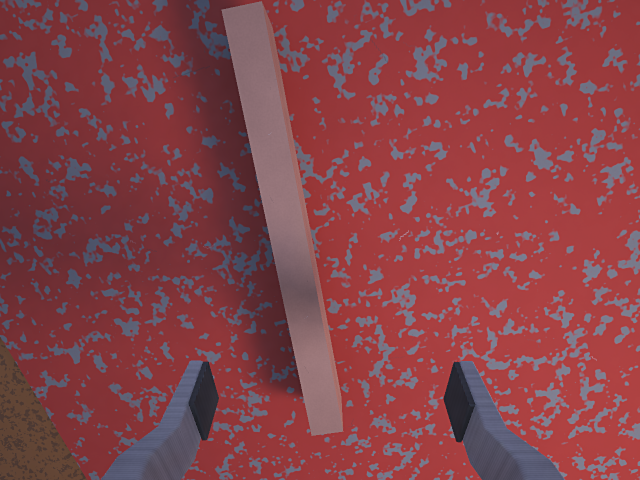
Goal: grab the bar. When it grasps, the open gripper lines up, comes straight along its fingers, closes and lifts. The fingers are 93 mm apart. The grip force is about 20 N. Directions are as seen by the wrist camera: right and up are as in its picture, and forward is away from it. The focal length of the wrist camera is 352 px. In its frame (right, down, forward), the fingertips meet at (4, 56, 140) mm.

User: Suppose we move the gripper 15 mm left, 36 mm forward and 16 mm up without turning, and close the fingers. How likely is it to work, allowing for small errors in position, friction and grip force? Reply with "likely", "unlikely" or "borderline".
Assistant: borderline
